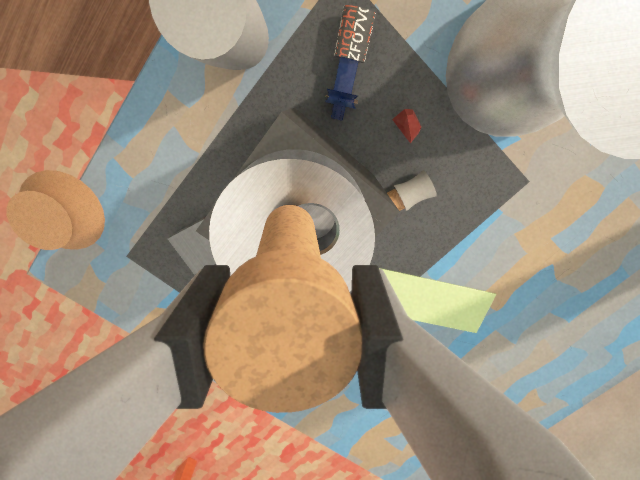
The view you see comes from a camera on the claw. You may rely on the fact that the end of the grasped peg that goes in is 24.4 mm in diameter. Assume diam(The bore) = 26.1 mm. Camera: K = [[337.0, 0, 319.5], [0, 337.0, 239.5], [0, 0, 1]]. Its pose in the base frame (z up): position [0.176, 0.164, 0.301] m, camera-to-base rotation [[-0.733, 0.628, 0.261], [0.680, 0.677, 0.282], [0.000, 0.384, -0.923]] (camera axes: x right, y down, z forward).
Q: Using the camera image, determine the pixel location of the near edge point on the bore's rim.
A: [315, 206]
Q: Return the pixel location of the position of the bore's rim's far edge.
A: [307, 253]
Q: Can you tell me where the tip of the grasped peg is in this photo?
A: [289, 229]
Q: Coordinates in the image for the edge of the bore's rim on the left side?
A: [285, 226]
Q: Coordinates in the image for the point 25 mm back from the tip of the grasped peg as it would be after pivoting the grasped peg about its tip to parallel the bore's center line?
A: [284, 250]
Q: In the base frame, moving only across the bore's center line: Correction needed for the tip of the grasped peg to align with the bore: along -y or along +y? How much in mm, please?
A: 9 mm +y
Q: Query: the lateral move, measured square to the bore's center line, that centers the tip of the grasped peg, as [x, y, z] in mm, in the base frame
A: [-5.7, 9.1, 0.0]
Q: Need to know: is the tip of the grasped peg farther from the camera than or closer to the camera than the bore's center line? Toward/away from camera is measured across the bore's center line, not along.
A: Closer
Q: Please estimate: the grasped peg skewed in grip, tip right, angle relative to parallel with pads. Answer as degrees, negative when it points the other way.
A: -4.2
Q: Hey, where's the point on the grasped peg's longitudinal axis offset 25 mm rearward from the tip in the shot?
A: [289, 246]
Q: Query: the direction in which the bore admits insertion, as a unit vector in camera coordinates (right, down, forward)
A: [0.00, -0.38, 0.92]
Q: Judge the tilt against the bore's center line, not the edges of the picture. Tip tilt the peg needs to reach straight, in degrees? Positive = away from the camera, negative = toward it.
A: -4.1°
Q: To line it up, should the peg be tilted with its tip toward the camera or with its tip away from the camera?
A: Tilt it 4.1° with its tip toward the camera.
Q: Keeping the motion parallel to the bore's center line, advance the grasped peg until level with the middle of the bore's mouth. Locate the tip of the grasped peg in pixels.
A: [290, 225]
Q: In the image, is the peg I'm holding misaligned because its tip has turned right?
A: No
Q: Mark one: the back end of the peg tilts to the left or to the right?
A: right
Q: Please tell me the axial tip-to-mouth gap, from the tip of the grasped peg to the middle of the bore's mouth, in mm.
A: 6
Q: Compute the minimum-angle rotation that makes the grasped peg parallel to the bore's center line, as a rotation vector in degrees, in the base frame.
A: [0, 5, 0]
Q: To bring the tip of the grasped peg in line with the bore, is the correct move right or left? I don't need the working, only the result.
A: Right
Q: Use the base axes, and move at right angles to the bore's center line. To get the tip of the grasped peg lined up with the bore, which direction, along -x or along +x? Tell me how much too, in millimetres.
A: 6 mm -x
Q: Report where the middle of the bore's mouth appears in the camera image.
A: [311, 230]
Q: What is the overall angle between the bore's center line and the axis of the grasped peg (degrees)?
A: 5.4
